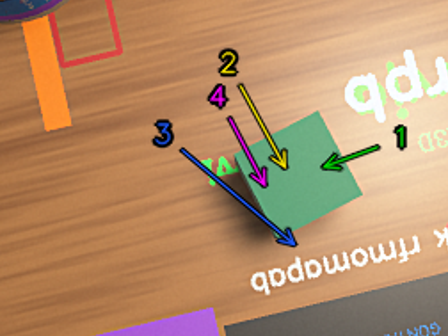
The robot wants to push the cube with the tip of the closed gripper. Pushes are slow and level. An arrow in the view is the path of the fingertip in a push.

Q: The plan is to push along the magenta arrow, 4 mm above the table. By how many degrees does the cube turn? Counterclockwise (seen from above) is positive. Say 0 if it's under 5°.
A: 24
